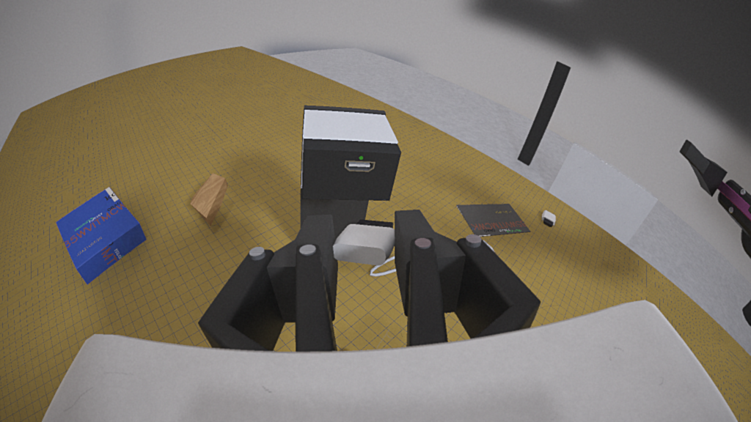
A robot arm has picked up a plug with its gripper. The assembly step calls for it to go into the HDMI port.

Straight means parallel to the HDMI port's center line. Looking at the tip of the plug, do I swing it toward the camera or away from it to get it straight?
Toward

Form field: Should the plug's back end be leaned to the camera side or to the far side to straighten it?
The back end should be leaned 27° to the far side.

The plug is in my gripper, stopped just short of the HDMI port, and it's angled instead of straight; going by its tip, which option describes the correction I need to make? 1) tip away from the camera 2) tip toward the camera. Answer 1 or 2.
2

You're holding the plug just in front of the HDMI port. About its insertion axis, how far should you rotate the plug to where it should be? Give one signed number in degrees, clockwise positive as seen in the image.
+10°

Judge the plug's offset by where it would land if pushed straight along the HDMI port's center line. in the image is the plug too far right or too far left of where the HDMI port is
too far right

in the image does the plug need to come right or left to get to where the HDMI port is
left

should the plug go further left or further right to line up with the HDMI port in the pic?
further left

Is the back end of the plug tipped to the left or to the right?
left

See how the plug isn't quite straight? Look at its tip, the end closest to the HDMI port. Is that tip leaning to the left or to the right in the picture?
Right
